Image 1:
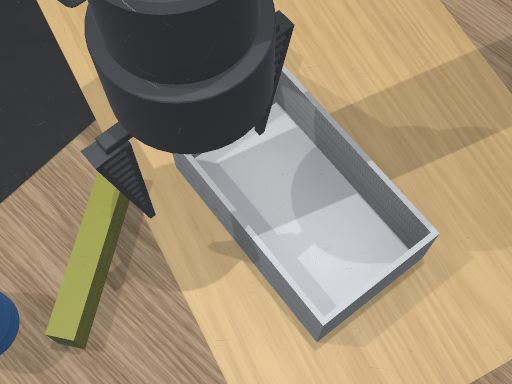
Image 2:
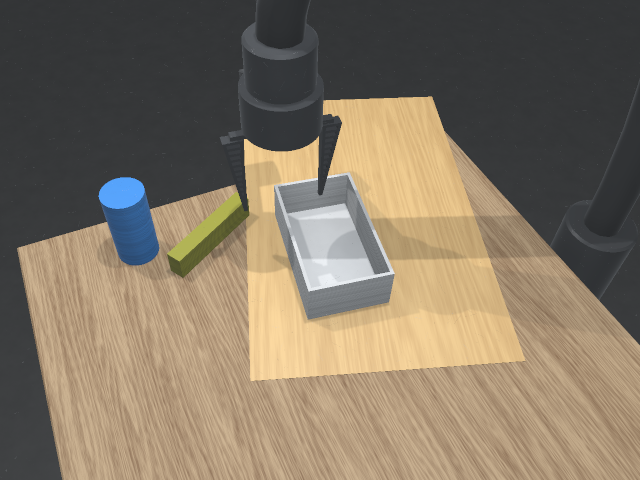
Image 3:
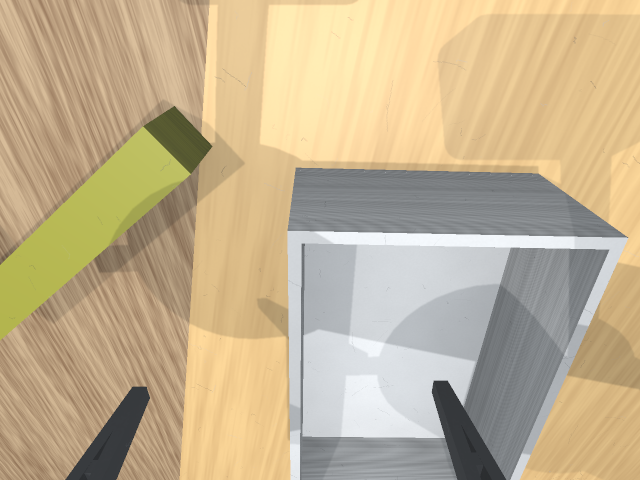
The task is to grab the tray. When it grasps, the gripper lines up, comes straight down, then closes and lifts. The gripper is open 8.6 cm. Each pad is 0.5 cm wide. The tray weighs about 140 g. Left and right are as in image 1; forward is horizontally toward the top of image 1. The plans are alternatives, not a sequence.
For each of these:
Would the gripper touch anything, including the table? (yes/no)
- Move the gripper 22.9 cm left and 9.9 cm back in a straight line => yes
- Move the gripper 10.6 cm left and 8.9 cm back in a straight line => no
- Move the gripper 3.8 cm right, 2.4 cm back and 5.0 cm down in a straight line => no
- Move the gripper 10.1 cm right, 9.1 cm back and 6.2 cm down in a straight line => yes
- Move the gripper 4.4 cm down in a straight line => no
